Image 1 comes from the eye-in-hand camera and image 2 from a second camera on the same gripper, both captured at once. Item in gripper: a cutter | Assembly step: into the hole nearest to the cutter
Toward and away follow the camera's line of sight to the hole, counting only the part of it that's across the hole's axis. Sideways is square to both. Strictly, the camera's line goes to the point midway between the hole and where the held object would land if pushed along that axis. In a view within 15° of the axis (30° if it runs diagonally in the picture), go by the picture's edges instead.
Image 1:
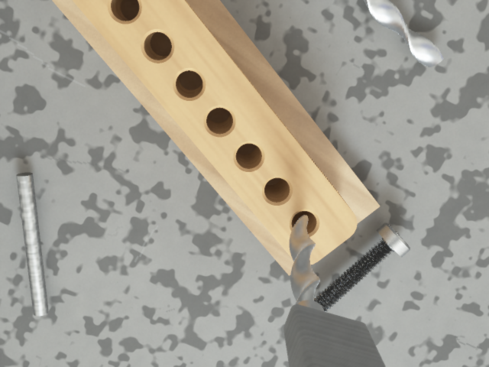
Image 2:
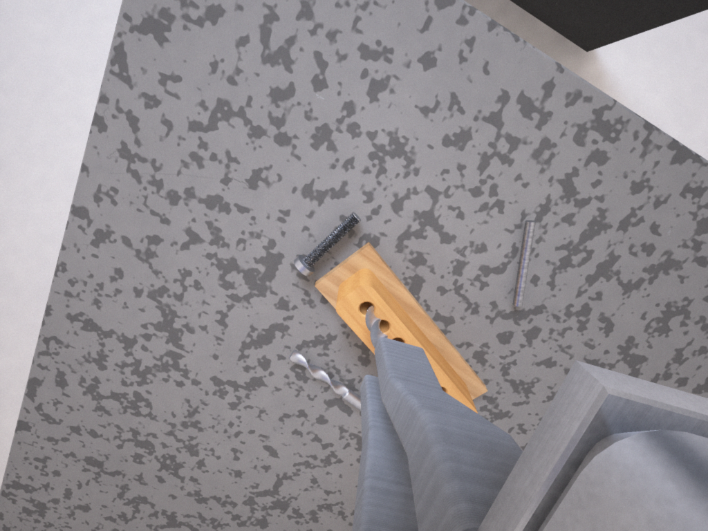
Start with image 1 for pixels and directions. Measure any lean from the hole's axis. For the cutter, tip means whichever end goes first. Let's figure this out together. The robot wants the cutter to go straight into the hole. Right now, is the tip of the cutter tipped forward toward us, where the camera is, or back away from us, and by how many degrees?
Forward toward us, 4 degrees.
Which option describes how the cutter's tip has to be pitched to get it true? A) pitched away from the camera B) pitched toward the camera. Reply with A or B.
A
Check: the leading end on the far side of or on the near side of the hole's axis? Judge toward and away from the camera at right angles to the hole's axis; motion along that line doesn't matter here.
near side
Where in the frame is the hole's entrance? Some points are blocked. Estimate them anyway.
[304, 223]
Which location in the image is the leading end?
[300, 225]
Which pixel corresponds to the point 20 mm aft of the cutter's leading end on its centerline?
[303, 252]
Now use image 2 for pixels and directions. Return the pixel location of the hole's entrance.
[366, 309]
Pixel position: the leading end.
[369, 312]
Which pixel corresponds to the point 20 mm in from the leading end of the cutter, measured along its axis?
[374, 324]
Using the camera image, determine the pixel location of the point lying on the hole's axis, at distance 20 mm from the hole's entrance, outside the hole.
[367, 325]
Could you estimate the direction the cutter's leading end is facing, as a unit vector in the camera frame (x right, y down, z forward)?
[-0.09, -0.23, 0.97]
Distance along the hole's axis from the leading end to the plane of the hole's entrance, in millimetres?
3.0 mm
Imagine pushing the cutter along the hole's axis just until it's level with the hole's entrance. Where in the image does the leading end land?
[369, 310]
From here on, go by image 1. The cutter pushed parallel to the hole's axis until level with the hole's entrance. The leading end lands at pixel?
[299, 222]
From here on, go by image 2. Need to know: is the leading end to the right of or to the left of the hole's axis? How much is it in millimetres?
1.7 mm right
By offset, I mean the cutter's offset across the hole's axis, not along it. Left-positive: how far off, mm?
-1.7 mm
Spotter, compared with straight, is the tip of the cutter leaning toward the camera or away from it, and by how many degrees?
Away from the camera, 7°
